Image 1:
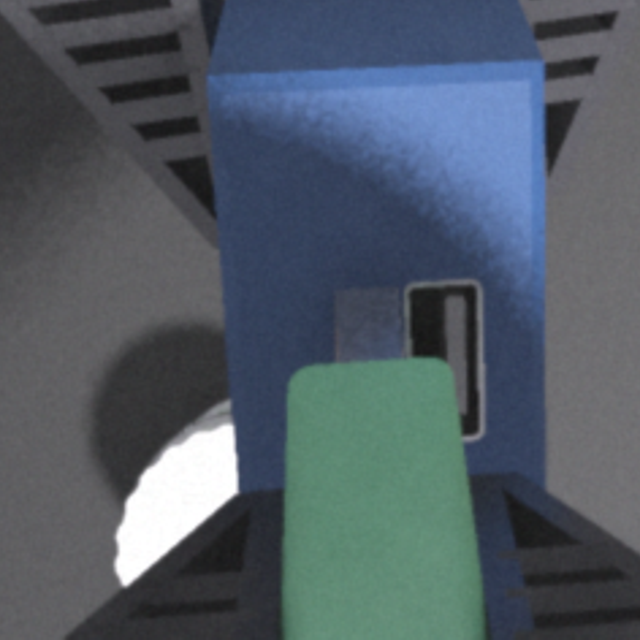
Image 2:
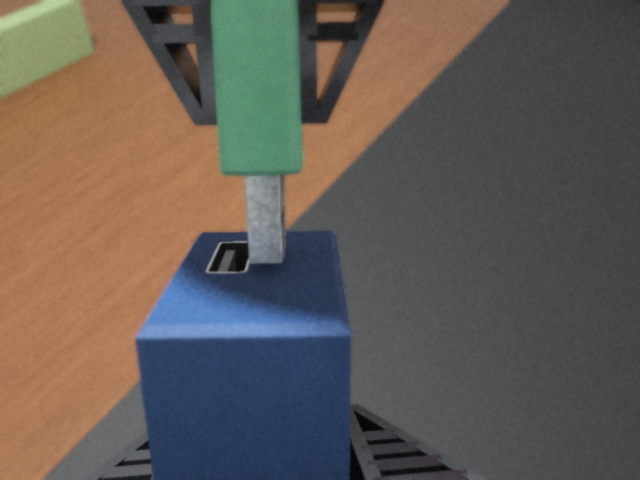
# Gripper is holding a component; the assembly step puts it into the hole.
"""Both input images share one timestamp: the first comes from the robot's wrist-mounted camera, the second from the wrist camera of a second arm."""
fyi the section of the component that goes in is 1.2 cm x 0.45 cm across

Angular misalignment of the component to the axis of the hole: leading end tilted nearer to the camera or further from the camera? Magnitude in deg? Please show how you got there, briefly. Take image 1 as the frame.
Leading end at [368, 358]
20 mm back along its center line: [379, 556]
If it were straight, that would be at [375, 529]
The difference has a component of 29.1 px further from the camera
At about 14.46 px/mm, that's 29.1 / 14.46 = 2.0 mm
Its rear end leans asin(2.0 / 20) = 6° that way, so its leading end points nearer to the camera
So: 6° nearer
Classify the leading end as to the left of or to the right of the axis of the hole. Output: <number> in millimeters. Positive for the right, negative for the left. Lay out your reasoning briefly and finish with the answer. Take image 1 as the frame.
Leading end at [368, 358], hole at [444, 362]
Gap along the axis ≈ 0.7 mm
Pushed straight in, it lands at [368, 352]
Its miss has a component of 75.1 px to the left
Scale that way ≈ 13.86 px/mm
Offset = 75.1 / 13.86 = 5.4 mm
So: -5.4
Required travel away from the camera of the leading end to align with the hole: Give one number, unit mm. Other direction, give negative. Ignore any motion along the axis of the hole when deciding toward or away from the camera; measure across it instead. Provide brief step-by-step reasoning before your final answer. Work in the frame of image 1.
Image 1: leading end at [368, 358], hole at [444, 362]
Image 2: leading end at [269, 253], hole at [232, 256]
Let g be the gap along the axis, d the offset away from image 1's camera, and s the offset to the right in image 1
s ≈ -5.4 mm
In image 1 it looks -1.1 mm out along the axis: 0.5 g + 0.87 d + 0.04 s = -1.1
In image 2 it looks 0.0 mm out along the axis: 0.94 g + 0.34 d + 0.04 s = 0.0
Solving: g = 0.8 mm, d = -1.4 mm
So: 1.4
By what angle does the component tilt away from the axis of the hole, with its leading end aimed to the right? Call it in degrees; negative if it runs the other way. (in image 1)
0
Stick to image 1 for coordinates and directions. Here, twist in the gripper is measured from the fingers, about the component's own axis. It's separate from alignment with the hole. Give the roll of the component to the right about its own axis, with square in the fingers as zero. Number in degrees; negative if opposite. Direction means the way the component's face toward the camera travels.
0
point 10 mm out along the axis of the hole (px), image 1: [455, 439]
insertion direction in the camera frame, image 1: [-0.11, -0.28, 0.95]
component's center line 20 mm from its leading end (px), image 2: [263, 109]
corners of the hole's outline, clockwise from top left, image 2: [221, 242], [253, 242], [244, 272], [207, 272]
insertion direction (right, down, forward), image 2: [0.01, 0.95, 0.32]
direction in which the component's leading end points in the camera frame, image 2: [0.02, 0.97, 0.23]
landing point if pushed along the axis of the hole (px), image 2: [269, 258]
